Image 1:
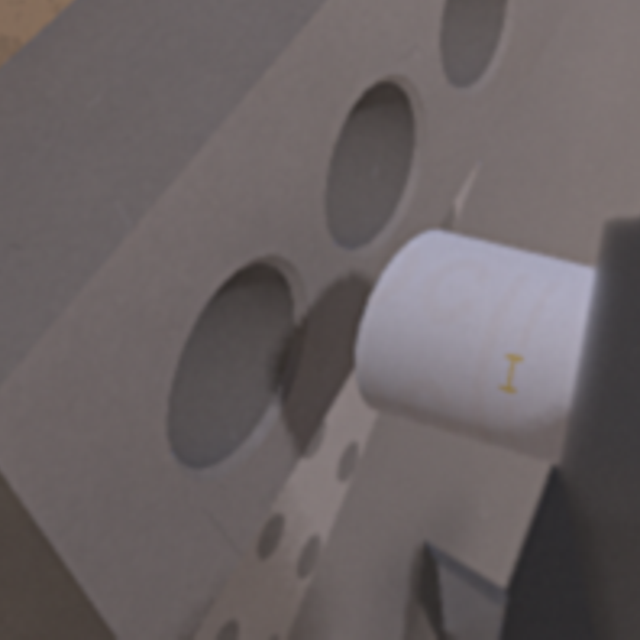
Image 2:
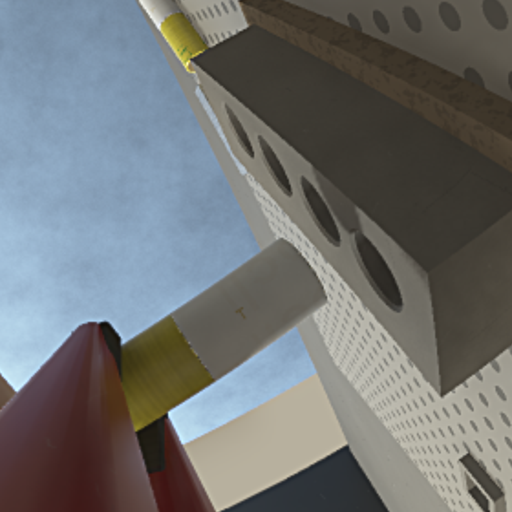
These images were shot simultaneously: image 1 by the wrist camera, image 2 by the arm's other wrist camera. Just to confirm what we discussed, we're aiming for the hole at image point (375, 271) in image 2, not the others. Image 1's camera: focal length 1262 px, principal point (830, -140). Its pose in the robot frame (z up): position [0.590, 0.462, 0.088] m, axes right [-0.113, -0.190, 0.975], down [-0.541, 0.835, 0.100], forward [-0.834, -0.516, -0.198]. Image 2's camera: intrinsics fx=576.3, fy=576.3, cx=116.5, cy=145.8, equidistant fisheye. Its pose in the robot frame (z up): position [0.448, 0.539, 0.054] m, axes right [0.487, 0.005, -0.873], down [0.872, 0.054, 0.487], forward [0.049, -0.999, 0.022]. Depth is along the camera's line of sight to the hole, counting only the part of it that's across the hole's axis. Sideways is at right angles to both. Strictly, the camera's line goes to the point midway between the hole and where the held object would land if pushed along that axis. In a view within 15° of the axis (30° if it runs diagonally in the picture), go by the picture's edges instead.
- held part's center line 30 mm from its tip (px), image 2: (160, 368)
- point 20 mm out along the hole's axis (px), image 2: (273, 333)
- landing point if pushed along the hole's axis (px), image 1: (302, 298)
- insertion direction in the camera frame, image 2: [0.87, -0.49, -0.02]
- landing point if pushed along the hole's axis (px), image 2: (351, 240)
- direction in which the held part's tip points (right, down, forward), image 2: [0.83, -0.55, 0.05]
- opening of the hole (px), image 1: (243, 365)
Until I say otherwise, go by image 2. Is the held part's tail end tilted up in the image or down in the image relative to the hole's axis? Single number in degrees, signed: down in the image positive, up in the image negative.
6
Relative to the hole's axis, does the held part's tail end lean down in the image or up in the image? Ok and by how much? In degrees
down, 6°
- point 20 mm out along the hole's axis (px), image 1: (478, 413)
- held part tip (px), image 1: (409, 318)
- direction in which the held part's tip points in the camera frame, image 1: [-0.95, -0.12, 0.29]
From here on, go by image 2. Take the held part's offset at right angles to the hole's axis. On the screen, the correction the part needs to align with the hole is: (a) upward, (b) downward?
(b) downward
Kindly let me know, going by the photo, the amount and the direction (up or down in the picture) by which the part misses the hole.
Up, 6.7 mm
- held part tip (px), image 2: (304, 269)
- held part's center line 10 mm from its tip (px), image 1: (515, 347)
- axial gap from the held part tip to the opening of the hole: 9.8 mm
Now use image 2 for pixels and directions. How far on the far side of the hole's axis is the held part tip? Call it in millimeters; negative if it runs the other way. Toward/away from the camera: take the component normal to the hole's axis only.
3.8
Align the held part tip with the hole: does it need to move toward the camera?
yes
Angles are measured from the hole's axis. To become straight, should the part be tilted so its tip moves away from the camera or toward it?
It should be tilted so its tip moves toward the camera.
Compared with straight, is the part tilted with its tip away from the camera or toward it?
It's tilted with its tip away from the camera.
